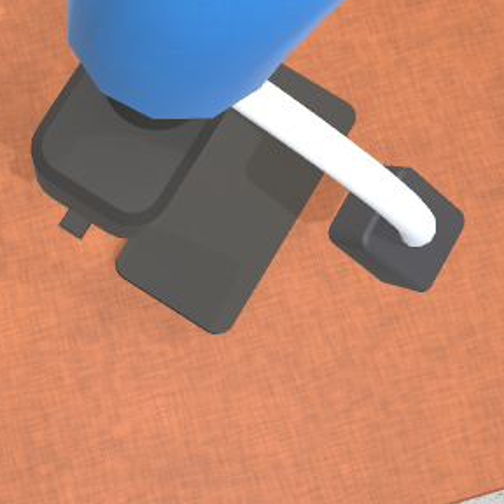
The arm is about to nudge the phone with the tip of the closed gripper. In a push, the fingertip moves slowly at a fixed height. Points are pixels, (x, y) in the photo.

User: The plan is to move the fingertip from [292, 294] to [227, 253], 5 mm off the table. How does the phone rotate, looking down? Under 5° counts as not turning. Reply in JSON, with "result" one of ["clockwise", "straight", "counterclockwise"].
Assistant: {"result": "clockwise"}

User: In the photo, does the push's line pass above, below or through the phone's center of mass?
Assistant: Below it

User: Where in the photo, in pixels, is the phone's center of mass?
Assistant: [236, 189]

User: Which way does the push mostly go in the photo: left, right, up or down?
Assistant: left
